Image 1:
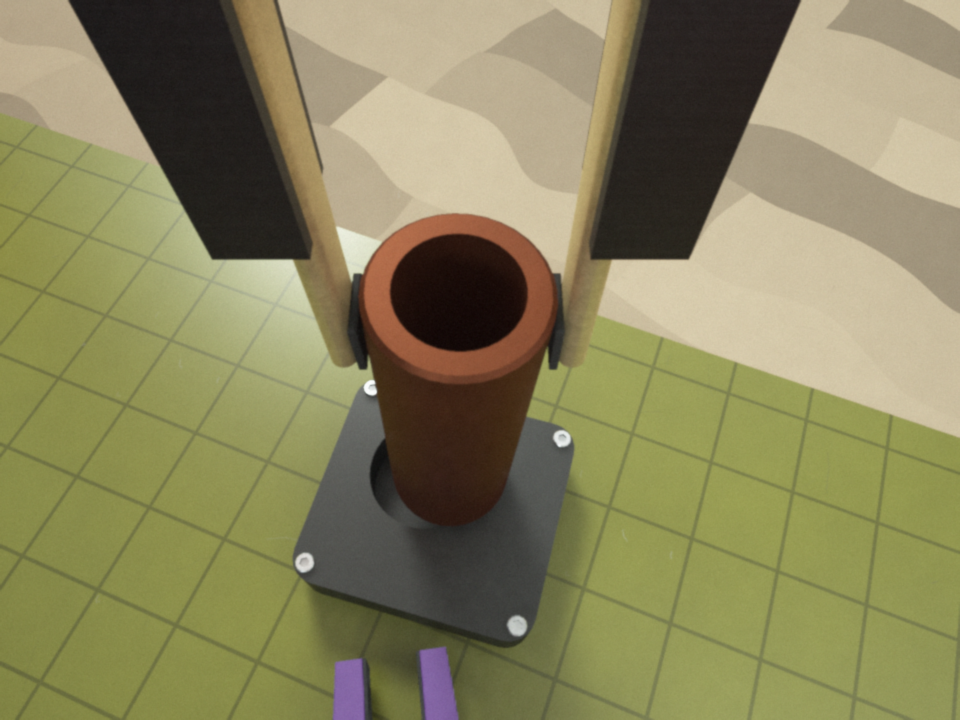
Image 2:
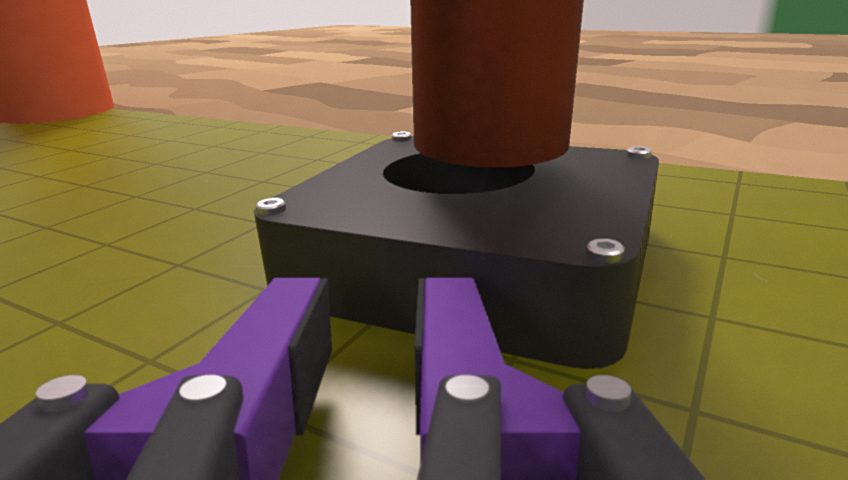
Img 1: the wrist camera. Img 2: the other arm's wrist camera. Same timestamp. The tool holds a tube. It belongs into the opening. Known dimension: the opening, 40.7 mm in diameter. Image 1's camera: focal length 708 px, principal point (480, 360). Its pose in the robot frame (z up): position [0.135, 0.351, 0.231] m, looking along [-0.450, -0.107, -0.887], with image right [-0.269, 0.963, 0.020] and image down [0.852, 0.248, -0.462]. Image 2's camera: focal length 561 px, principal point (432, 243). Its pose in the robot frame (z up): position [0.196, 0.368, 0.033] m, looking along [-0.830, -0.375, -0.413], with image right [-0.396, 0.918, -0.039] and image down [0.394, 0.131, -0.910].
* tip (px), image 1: (450, 469)
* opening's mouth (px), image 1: (426, 471)
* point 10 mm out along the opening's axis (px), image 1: (425, 462)
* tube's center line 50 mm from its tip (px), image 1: (453, 415)
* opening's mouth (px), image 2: (458, 168)
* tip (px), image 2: (490, 142)
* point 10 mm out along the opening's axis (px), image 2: (457, 131)
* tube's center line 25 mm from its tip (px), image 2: (494, 40)
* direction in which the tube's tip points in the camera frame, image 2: [0.01, 0.90, 0.44]
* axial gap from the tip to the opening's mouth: 7.4 mm
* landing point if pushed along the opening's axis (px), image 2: (490, 170)
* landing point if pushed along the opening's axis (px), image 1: (450, 475)
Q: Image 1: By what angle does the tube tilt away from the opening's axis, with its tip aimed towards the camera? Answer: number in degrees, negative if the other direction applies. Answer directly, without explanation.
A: -2
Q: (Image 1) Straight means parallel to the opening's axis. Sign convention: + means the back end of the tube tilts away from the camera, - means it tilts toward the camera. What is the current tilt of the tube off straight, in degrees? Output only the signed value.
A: -2
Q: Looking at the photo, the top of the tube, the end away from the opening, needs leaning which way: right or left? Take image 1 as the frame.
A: left
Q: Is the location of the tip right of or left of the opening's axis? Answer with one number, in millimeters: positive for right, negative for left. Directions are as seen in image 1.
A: 8.4
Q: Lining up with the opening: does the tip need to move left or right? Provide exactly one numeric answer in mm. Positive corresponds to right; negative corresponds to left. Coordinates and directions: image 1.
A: -8.4
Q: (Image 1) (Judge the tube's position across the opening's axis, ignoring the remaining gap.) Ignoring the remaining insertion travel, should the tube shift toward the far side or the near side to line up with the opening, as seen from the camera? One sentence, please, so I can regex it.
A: It should shift toward the far side.
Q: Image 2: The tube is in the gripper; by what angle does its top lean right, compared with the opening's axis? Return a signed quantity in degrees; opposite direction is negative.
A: 2
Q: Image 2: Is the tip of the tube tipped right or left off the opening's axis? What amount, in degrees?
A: left, 2 degrees
